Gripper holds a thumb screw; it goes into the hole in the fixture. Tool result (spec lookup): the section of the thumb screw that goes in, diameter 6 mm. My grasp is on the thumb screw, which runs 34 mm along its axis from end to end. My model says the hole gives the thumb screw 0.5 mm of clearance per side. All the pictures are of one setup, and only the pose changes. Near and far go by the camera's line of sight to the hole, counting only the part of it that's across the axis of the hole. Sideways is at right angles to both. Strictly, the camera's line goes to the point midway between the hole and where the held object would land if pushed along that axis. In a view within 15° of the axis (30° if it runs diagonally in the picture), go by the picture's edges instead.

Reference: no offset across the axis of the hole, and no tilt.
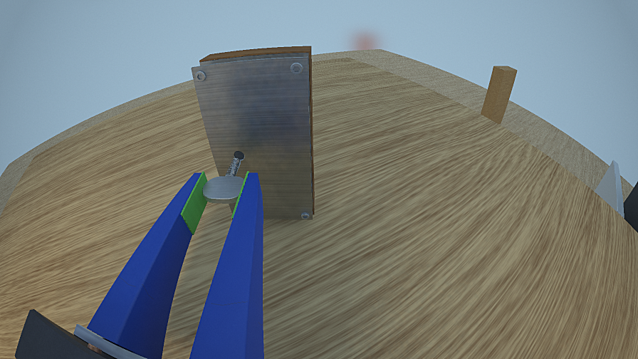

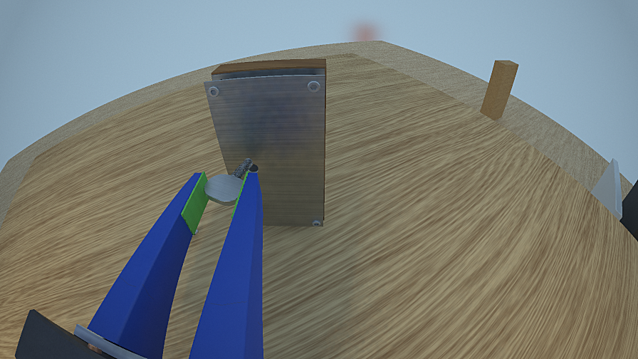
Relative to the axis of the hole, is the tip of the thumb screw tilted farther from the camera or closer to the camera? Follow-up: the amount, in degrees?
closer, 10°
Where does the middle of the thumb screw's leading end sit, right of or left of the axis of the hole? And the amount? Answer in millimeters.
left, 3.4 mm
